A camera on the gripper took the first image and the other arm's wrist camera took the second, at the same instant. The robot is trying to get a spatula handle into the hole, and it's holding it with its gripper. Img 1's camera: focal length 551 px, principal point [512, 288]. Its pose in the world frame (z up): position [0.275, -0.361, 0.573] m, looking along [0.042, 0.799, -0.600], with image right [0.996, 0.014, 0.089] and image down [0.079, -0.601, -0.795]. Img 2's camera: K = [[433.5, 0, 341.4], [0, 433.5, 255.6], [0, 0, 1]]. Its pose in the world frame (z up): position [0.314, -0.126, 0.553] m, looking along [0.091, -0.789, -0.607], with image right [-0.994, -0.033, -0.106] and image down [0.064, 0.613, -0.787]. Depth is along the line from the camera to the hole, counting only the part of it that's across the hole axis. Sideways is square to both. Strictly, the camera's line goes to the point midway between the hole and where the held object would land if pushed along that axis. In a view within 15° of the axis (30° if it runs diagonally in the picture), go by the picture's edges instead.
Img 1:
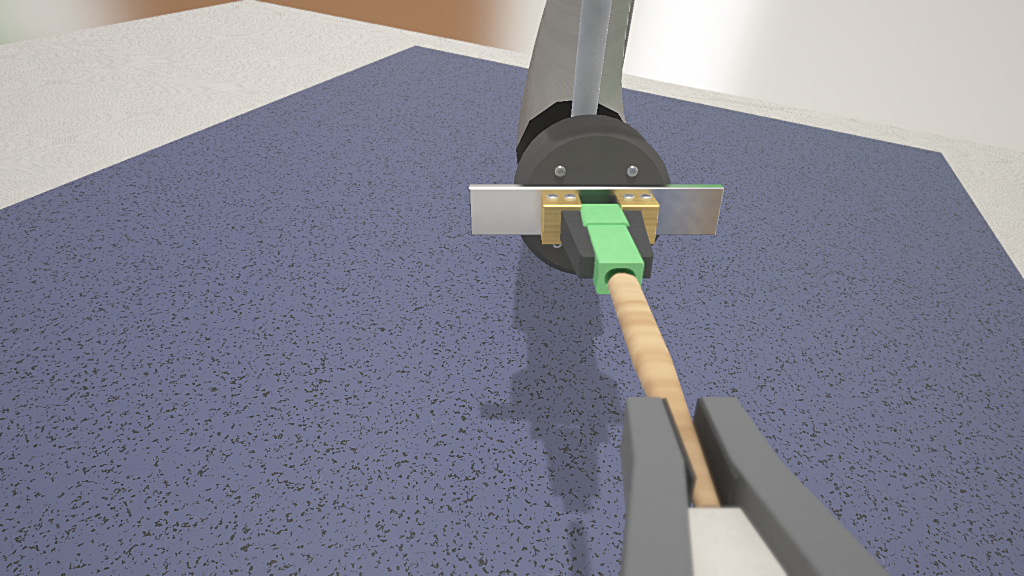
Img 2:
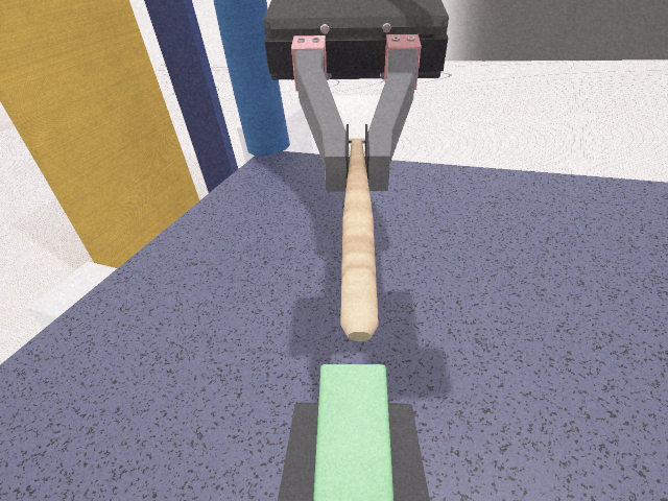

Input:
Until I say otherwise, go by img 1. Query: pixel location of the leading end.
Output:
[620, 279]
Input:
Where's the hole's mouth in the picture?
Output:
[620, 278]
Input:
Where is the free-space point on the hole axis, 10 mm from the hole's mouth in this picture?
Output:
[625, 291]
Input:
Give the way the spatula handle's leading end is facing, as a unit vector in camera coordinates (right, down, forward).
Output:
[0.00, -0.47, 0.88]
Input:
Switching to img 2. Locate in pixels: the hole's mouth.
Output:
[353, 376]
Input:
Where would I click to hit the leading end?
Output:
[359, 336]
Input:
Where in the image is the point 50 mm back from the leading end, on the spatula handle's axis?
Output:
[357, 214]
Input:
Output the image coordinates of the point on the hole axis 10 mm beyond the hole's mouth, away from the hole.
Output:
[353, 343]
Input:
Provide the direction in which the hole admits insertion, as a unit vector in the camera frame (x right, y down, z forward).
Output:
[-0.02, 0.73, -0.69]
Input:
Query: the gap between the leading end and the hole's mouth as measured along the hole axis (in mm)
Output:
9 mm
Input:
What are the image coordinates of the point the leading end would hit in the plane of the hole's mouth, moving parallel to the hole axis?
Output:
[360, 368]
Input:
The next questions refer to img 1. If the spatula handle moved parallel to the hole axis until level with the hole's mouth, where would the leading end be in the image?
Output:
[616, 267]
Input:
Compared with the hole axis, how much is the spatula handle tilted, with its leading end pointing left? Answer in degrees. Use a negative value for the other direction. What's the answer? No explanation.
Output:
0
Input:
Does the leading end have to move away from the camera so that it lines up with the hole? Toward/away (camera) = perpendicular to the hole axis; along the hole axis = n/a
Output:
yes
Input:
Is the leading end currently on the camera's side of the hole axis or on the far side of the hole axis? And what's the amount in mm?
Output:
camera's side, 5 mm
